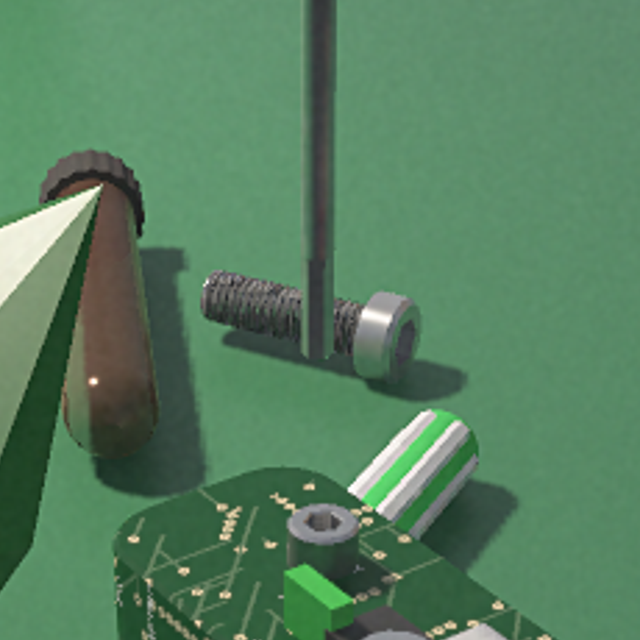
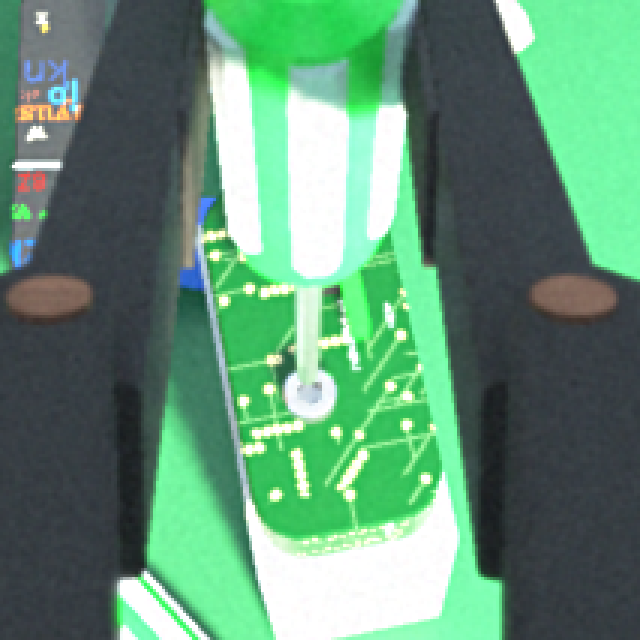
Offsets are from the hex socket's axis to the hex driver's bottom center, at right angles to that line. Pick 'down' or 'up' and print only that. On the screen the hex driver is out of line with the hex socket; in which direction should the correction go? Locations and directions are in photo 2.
up
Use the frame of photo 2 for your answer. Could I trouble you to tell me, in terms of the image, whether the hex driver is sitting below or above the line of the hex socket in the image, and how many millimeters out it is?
Below, 1.8 mm
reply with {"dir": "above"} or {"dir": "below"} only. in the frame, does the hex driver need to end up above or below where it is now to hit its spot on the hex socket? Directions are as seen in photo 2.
{"dir": "above"}
